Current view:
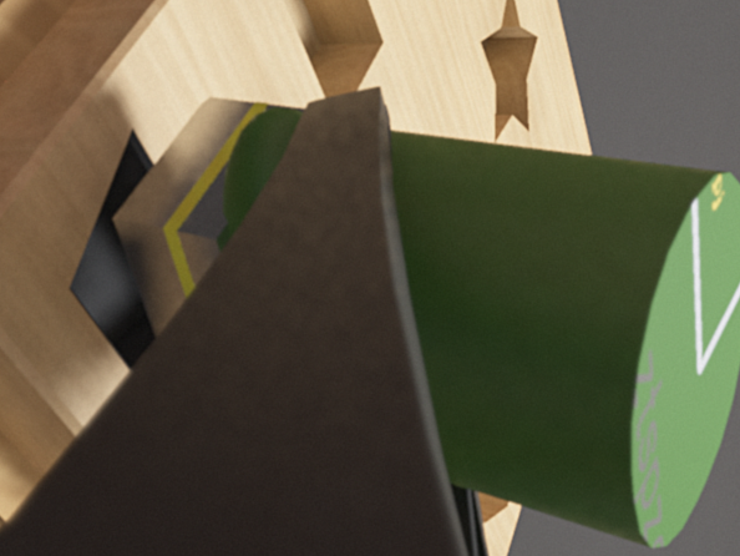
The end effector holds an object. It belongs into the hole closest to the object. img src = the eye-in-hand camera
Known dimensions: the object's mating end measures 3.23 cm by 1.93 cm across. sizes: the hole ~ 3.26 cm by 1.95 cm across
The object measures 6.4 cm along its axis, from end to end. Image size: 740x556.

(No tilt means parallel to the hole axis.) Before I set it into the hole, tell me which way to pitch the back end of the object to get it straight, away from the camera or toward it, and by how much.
Away from the camera by 5°
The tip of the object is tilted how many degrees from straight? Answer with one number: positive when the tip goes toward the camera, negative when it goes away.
-5°
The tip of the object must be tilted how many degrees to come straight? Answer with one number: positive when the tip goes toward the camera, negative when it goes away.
+5°
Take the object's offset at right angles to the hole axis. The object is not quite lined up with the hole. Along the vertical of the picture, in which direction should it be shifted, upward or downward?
Downward
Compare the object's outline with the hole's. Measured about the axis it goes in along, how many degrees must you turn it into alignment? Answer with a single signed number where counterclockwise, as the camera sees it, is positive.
+13 degrees
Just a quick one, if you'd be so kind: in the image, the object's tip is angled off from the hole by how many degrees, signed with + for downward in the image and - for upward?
-6°
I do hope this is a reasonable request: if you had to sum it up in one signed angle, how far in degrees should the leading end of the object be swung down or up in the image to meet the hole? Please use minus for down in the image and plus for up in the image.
-6°
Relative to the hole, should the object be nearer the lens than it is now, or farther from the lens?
Farther
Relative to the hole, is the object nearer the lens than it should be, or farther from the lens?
Nearer
